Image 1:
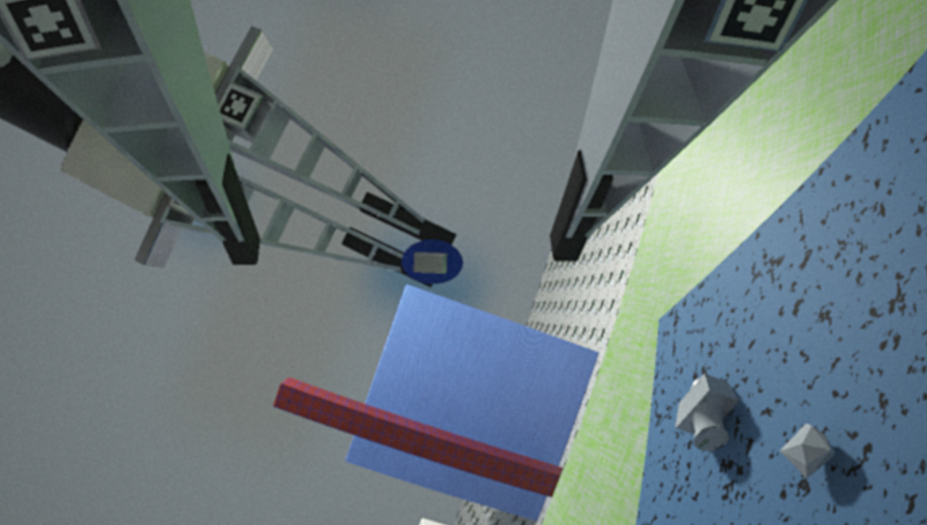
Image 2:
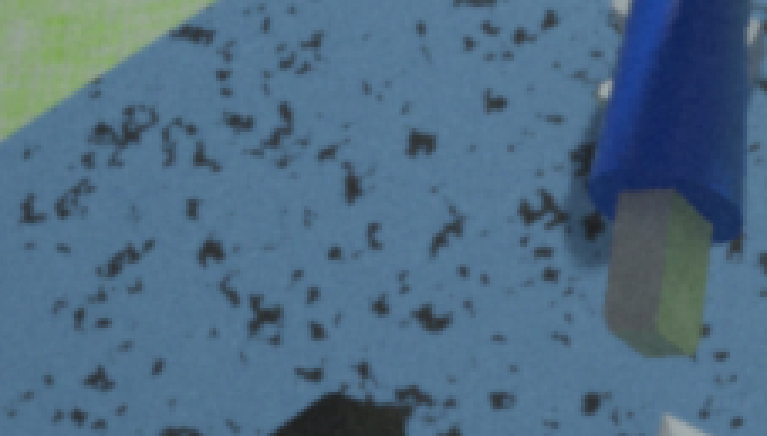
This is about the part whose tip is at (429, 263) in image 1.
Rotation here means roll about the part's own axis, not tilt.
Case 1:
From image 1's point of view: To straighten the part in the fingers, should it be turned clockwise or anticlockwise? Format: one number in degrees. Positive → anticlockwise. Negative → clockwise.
-23

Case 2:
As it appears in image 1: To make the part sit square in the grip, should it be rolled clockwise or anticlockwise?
Clockwise
